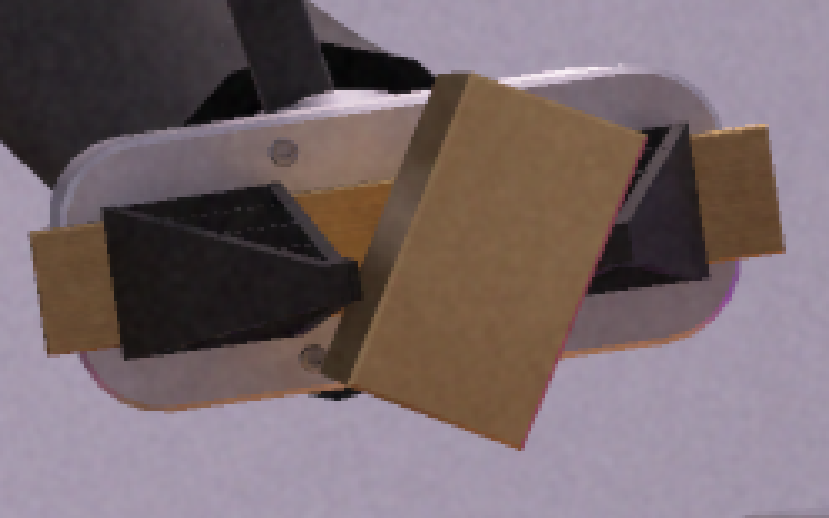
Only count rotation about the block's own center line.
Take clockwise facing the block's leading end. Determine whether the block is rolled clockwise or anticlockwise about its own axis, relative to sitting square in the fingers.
Clockwise
